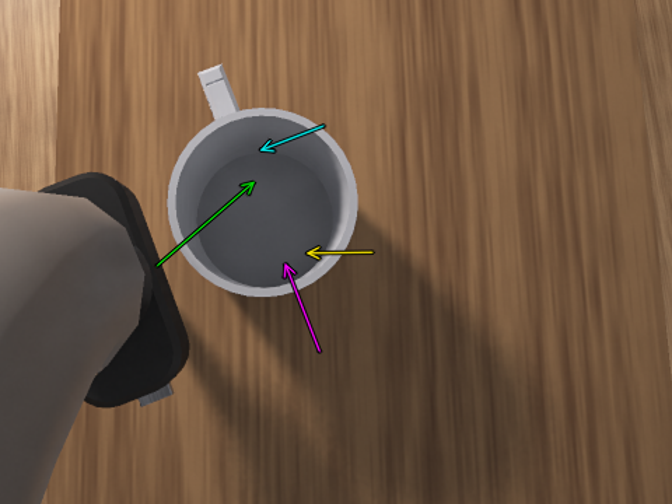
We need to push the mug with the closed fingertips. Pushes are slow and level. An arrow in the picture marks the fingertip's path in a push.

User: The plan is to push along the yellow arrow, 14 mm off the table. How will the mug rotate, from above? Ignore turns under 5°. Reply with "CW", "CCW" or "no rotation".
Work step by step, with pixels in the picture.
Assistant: The push goes from (372, 252) to (308, 253).
In the picture, it goes mostly left.
The center of mass is at (259, 202). Projected to the push's height, it's at (260, 207).
The push's line passes below the center of mass.
Pushing left, below the center of mass, turns it clockwise.
Answer: CW
